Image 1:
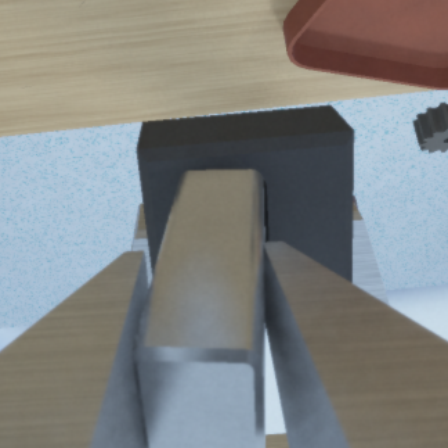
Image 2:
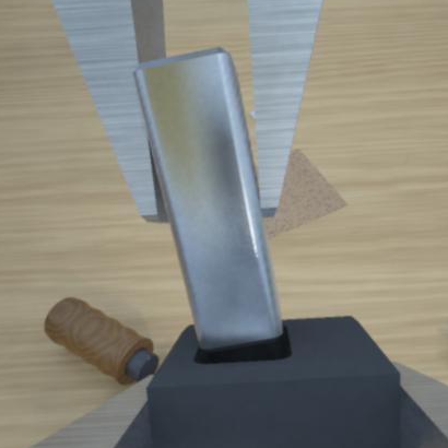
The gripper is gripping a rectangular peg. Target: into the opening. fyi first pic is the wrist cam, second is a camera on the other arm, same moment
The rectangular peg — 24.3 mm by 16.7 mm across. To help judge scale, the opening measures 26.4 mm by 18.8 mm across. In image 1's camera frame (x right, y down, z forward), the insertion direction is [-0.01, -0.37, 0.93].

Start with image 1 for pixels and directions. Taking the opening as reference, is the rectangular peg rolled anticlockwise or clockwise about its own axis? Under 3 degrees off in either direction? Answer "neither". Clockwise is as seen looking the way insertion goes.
neither

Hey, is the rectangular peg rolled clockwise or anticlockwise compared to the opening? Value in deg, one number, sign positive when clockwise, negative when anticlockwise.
1

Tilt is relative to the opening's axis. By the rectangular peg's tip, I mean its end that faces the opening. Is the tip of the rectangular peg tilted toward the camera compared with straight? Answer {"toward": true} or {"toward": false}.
{"toward": true}

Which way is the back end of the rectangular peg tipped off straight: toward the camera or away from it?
The back end is tipped away from the camera.

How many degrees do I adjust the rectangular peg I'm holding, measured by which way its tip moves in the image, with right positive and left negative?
-8°

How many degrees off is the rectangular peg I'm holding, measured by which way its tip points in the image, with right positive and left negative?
8°

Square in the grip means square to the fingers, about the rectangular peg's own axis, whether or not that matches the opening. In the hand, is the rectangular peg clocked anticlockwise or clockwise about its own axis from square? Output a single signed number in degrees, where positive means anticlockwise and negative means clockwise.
0

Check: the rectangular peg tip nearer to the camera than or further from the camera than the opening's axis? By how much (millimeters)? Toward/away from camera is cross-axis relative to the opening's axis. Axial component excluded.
4.0 mm nearer

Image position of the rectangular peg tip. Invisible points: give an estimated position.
[223, 220]

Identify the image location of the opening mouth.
[224, 233]

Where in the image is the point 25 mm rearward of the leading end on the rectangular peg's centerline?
[215, 295]

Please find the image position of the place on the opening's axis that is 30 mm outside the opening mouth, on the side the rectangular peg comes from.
[236, 315]

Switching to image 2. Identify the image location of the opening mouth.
[244, 341]

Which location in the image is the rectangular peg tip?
[244, 328]

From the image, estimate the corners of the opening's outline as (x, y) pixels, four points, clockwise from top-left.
[207, 328], [286, 323], [293, 359], [190, 365]

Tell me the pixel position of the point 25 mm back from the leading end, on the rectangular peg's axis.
[220, 213]

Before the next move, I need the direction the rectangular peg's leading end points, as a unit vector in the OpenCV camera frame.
[0.18, 0.94, 0.29]

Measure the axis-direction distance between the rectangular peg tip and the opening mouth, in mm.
1.9

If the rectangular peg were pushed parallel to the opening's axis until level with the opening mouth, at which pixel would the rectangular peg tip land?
[245, 336]

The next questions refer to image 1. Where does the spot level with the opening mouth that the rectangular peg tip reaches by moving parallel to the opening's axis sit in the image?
[223, 216]

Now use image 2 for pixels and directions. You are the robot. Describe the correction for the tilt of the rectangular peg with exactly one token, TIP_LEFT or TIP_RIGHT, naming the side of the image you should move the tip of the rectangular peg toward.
TIP_LEFT

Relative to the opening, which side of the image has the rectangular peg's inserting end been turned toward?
Right
